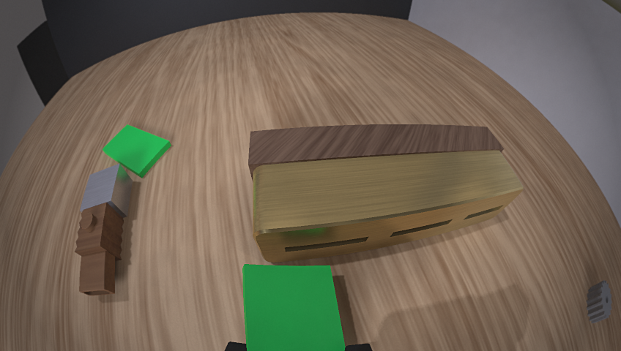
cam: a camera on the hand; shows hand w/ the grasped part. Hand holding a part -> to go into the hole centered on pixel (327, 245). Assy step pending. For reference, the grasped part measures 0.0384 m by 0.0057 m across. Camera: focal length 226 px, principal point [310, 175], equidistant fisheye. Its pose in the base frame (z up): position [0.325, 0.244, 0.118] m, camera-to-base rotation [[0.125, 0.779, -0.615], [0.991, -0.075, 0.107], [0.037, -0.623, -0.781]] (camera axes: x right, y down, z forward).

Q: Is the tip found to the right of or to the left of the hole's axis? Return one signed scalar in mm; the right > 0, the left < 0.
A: -18.7
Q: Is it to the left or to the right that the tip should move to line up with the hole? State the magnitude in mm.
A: 18.7 mm right
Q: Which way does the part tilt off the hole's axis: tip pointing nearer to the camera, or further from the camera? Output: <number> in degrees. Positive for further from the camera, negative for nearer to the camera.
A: +2
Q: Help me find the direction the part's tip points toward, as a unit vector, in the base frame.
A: [-1.00, -0.01, -0.03]
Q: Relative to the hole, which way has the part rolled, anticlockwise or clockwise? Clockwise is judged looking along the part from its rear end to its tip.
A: Clockwise
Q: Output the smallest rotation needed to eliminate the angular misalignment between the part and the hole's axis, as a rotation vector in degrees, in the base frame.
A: [0, 2, 0]
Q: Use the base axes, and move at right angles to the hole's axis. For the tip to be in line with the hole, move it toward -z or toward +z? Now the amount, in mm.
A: 0.7 mm -z
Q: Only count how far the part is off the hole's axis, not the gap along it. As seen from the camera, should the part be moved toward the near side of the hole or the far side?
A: far
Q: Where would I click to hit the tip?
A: [287, 267]
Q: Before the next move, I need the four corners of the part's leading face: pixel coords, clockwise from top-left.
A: [244, 263], [330, 265], [324, 268], [242, 267]
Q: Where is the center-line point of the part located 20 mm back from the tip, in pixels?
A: [292, 312]
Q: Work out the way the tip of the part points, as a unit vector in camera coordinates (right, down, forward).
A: [-0.14, -0.76, 0.63]
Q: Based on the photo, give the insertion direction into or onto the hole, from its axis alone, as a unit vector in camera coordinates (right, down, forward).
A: [-0.14, -0.78, 0.61]
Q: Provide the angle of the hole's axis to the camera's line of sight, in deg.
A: 70
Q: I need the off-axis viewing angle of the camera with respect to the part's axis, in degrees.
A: 73
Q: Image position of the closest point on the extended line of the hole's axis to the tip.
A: [330, 262]
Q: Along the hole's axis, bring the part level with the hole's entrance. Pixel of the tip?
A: [285, 249]
